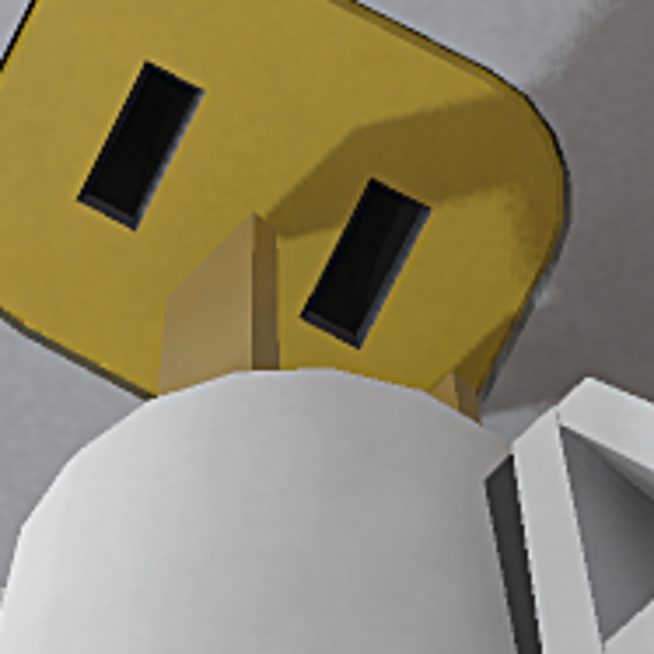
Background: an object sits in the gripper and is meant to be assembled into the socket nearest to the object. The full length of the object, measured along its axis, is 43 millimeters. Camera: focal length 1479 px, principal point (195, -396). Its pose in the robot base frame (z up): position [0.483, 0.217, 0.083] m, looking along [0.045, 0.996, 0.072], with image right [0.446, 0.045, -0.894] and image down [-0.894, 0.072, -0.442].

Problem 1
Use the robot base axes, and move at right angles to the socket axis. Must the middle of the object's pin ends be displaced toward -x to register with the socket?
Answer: no
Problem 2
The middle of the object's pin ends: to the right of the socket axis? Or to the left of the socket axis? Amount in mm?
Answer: 4 mm right
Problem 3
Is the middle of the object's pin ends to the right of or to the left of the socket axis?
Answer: right
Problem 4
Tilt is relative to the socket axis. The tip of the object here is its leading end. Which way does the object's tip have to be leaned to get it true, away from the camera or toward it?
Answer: Away
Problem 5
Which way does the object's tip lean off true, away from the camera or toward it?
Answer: Toward
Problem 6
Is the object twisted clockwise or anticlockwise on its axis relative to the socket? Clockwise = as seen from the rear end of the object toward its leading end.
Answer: clockwise
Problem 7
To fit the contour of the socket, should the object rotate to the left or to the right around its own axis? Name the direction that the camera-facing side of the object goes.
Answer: left
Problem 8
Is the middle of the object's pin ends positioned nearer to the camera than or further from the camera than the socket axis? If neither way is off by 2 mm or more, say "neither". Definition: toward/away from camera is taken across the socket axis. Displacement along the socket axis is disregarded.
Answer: further
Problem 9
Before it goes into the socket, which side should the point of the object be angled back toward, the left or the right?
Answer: It should be angled back toward the right.
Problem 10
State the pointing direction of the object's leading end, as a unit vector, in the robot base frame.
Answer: [0.23, 0.97, 0.12]
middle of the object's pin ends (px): (320, 338)
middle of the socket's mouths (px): (252, 204)
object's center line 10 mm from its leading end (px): (330, 501)
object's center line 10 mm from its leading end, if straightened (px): (317, 465)
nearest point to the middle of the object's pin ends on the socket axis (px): (248, 234)
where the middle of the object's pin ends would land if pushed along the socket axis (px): (321, 303)
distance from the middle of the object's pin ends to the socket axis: 6 mm
